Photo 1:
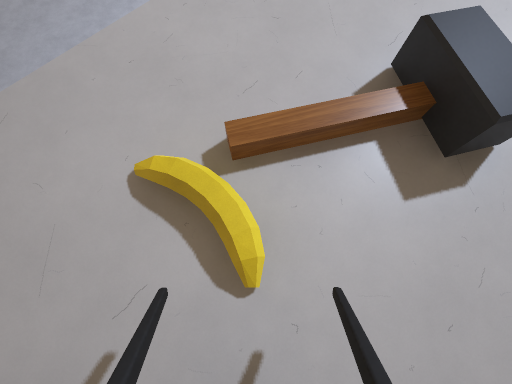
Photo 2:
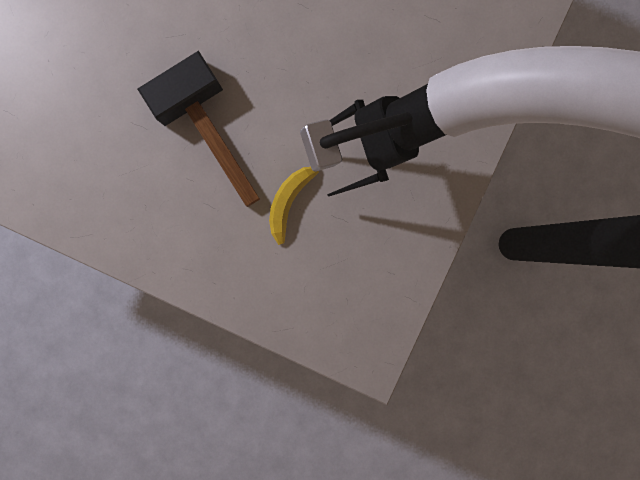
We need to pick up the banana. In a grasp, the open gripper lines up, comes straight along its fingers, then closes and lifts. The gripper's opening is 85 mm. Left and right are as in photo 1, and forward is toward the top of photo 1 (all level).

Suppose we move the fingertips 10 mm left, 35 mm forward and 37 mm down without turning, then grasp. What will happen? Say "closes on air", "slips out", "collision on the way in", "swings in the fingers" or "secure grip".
secure grip

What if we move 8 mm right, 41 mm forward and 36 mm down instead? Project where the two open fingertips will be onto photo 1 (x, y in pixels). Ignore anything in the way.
(202, 227) and (323, 227)

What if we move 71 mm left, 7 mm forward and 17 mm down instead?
(54, 278) and (201, 277)

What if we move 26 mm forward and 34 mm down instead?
(188, 248) and (313, 248)

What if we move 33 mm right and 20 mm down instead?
(234, 290) and (376, 290)

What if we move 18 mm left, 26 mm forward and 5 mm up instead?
(136, 238) and (297, 238)
